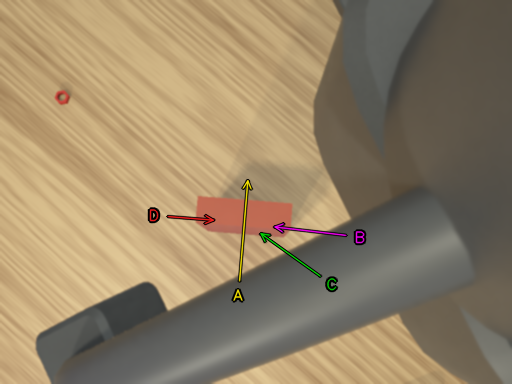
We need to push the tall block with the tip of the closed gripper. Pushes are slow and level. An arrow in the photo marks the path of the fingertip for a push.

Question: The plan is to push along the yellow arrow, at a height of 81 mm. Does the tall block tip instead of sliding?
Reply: Yes
